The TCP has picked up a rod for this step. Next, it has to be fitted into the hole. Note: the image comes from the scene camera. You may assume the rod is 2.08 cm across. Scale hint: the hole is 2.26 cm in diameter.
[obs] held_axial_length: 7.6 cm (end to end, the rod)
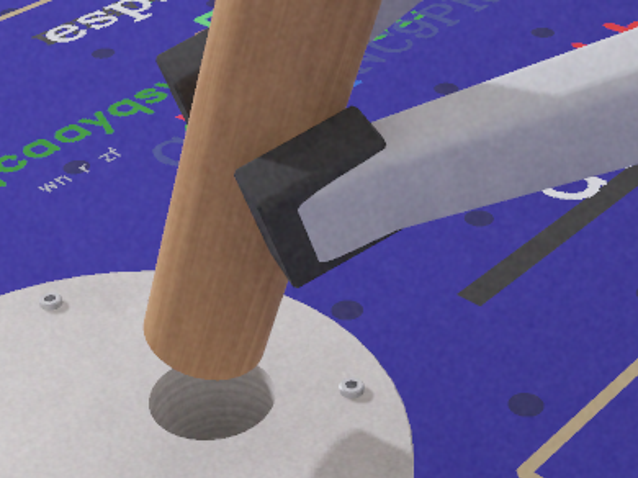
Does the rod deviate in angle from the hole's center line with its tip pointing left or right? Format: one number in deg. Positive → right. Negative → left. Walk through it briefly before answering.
Tip at (205, 334)
50 mm back along its center line: (275, 82)
If it were straight, that would be at (167, 54)
The difference has a component of 102.1 px right
At about 7.2 px/mm, that's 102.1 / 7.2 = 14.2 mm
Its top leans asin(14.2 / 50) = 16° that way, so its tip points left
Answer: -16
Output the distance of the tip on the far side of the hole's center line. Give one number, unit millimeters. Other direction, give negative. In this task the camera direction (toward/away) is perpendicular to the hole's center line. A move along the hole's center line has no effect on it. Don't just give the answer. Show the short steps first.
Tip at (205, 334), hole at (212, 396)
Gap along the axis ≈ 14.8 mm
Pushed straight in, it lands at (213, 400)
Its miss has a component of 3.7 px toward the camera
Scale that way ≈ 3.72 px/mm
Offset = 3.7 / 3.72 = 1.0 mm
Answer: -1.0
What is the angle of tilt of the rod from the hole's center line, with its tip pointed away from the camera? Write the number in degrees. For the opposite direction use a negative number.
8
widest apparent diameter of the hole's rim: 127 px
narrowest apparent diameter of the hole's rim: 83 px
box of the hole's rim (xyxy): [148, 356, 275, 440]
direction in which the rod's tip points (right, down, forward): [-0.28, 0.66, 0.70]
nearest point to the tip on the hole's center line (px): (203, 330)
